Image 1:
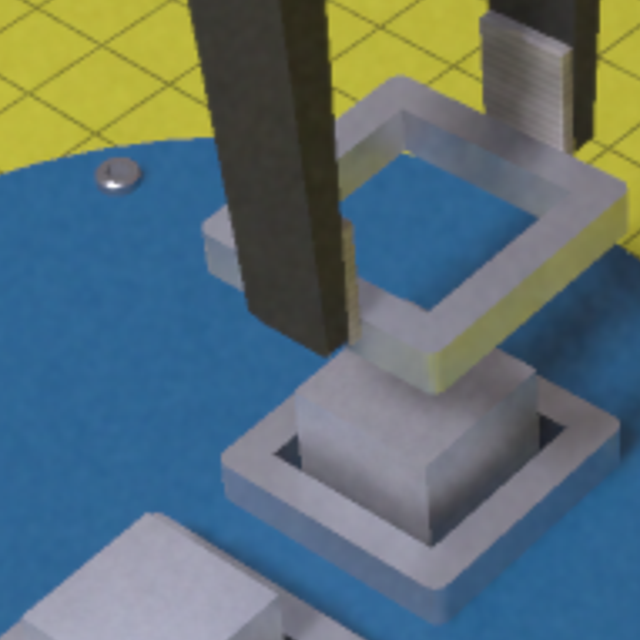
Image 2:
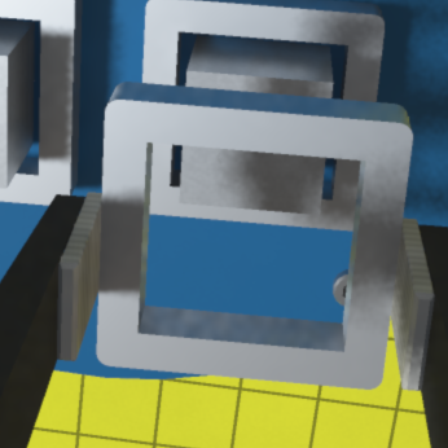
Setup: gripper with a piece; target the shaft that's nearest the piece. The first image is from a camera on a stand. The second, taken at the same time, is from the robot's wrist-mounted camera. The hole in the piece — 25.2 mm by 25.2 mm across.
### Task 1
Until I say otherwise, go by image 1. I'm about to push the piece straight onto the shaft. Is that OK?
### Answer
Yes. It's lined up and straight, so guide it straight on.
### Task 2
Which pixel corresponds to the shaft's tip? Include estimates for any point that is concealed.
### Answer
(414, 380)
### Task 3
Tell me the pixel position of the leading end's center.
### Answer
(417, 249)
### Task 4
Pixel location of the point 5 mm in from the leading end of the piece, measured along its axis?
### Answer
(414, 216)
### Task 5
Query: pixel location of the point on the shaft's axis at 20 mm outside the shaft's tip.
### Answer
(405, 255)
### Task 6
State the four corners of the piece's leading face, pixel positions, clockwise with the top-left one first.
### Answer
(201, 270), (400, 113), (635, 228), (436, 400)
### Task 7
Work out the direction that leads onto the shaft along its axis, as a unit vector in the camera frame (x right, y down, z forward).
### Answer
[0.11, 0.77, 0.63]
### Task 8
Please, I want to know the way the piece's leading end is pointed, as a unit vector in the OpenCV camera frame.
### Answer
[0.11, 0.77, 0.63]
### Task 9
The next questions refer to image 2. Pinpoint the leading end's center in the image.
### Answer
(250, 225)
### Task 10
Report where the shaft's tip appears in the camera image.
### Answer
(254, 144)
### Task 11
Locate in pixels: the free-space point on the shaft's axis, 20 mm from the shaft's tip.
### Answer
(248, 207)
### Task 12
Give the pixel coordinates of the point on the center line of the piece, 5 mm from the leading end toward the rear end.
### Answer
(248, 244)
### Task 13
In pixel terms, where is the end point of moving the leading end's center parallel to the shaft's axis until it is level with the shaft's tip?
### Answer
(256, 154)
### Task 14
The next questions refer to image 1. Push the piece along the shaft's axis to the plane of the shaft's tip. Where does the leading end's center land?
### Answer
(427, 384)
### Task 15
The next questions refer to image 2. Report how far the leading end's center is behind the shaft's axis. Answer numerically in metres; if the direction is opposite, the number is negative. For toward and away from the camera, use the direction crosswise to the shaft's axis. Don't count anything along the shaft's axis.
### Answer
0.0016
